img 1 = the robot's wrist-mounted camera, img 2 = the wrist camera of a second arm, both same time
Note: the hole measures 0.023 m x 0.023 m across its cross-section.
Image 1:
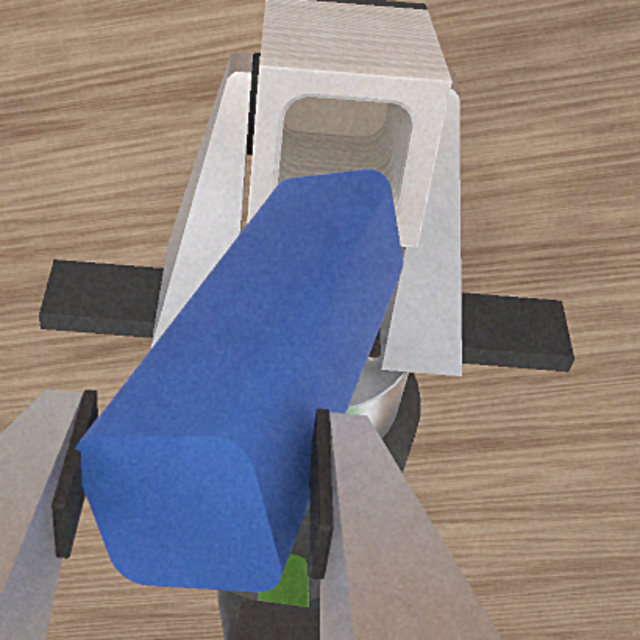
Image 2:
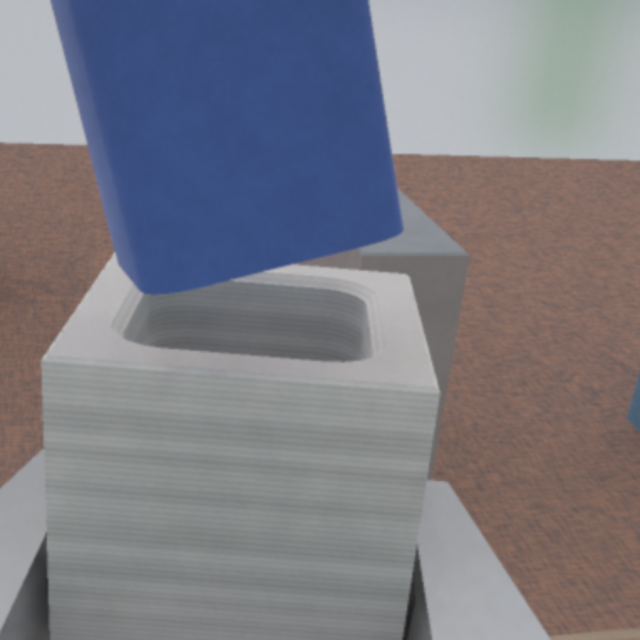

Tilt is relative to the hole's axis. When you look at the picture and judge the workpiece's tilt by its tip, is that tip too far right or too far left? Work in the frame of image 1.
The tip is too far right.
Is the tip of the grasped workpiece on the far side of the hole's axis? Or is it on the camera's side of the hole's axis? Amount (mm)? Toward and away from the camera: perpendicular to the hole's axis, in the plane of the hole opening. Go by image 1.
9.2 mm to the far side
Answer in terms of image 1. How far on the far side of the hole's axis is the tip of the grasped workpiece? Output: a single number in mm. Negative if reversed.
+9.2
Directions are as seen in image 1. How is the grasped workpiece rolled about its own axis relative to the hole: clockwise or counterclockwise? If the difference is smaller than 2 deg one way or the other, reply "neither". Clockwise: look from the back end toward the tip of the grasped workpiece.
counterclockwise
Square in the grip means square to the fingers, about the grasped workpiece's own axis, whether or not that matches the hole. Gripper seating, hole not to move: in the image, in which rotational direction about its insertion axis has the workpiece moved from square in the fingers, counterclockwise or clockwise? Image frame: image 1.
Counterclockwise
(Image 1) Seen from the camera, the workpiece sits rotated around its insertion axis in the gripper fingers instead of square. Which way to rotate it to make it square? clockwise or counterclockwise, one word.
clockwise
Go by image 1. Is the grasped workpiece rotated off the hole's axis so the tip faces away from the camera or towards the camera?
away
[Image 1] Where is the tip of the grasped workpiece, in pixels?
[338, 231]
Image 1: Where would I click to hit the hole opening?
[343, 162]
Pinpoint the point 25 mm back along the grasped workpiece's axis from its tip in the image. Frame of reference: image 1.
[302, 293]
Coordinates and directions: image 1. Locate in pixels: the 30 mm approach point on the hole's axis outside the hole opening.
[350, 247]
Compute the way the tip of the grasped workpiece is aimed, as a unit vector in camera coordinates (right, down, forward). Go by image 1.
[0.31, -0.51, 0.81]
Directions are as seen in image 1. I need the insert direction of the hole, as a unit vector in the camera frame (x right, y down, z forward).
[0.05, -0.60, 0.79]
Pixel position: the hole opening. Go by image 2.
[253, 308]
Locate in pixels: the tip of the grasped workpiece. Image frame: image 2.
[252, 246]
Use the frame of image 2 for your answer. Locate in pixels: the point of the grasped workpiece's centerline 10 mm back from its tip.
[227, 127]
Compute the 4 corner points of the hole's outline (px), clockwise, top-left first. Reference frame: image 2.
[153, 265], [366, 283], [376, 361], [113, 340]
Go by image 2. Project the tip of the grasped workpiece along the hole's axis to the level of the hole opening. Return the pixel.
[246, 342]
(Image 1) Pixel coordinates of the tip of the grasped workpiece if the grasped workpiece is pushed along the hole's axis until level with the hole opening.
[336, 208]
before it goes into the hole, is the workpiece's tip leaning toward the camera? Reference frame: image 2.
yes
